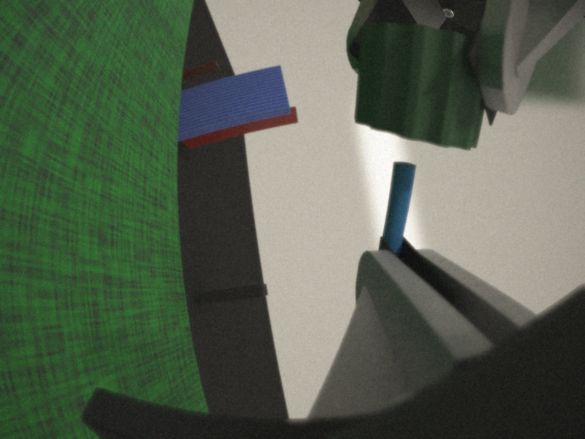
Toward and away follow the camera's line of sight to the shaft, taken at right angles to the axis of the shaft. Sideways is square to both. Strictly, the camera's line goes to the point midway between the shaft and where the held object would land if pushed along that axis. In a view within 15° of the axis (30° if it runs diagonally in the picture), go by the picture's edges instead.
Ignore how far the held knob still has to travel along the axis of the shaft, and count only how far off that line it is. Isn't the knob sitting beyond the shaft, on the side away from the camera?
Yes
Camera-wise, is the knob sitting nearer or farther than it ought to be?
farther
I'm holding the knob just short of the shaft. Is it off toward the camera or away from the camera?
It's off away from the camera.
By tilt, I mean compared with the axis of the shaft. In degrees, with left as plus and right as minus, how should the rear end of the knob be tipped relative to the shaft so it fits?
+4°
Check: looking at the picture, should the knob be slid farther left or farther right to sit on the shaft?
Farther left
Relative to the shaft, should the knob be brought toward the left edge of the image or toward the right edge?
It should be brought toward the left edge.
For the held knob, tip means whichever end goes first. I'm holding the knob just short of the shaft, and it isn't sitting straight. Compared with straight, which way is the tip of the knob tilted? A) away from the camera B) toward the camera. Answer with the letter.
A
